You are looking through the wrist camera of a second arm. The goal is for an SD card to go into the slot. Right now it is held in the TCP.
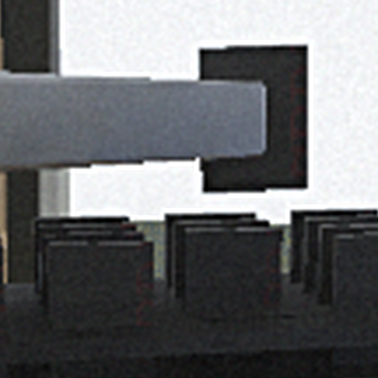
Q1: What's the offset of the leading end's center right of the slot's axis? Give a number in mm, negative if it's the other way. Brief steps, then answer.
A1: Leading end at x=254, y=191, slot at x=244, y=318
Gap along the axis ≈ 31.0 mm
Pushed straight in, it lands at x=251, y=325
Its miss has a component of 7.5 px right
Scale that way ≈ 4.32 px/mm
Offset = 7.5 / 4.32 = 1.7 mm
Answer: 1.7
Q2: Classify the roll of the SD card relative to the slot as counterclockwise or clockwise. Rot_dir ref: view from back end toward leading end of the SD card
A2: clockwise
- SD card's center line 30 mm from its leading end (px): x=252, y=54
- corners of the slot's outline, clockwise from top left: x=192, y=319, x=292, y=315, x=296, y=317, x=194, y=322
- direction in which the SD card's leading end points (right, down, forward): [0.03, 0.97, 0.24]
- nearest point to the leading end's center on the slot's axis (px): x=247, y=187
